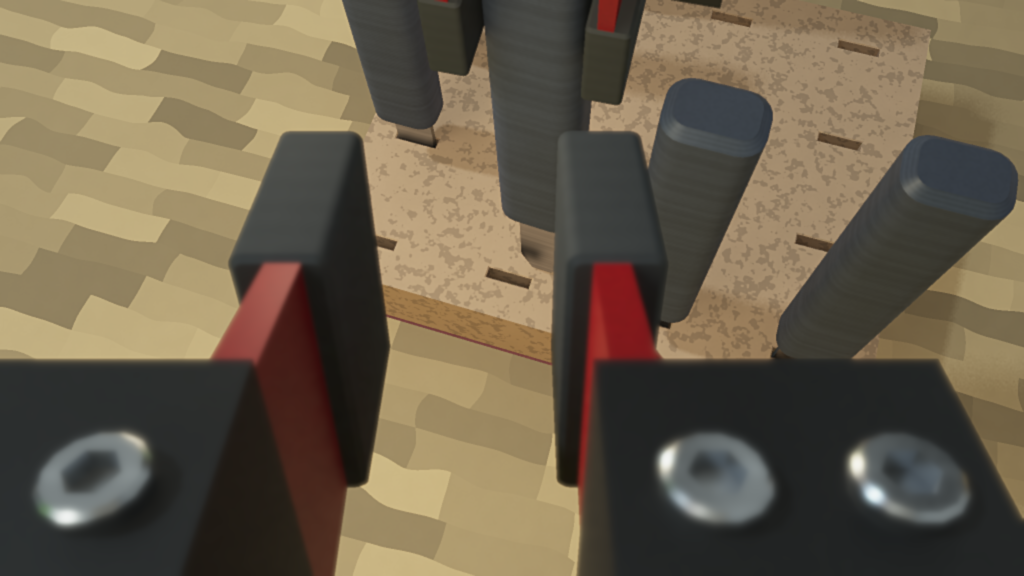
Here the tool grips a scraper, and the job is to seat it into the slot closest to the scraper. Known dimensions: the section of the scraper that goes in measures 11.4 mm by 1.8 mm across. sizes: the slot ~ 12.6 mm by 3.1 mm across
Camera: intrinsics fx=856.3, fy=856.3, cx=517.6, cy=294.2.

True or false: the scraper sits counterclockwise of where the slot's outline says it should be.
False.

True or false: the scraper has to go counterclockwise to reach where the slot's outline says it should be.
True.

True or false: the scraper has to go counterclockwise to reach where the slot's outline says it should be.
True.

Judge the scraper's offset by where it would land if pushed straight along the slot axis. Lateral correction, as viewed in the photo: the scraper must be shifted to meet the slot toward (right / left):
Left

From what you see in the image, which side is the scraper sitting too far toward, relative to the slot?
The right

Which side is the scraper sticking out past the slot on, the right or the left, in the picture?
right

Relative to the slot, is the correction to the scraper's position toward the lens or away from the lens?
Toward the lens

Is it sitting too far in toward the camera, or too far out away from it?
Too far out away from it

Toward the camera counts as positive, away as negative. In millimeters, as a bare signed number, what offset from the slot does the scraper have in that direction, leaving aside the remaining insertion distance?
-2.0
